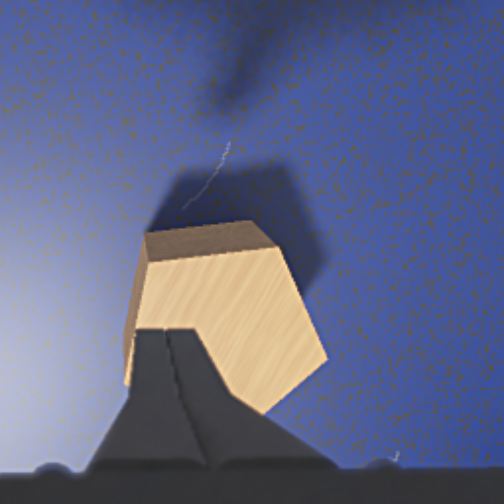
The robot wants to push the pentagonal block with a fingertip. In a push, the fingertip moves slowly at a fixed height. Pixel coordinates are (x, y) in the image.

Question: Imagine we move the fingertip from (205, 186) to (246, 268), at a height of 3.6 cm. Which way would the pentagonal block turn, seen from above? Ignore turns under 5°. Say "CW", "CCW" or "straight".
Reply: CW
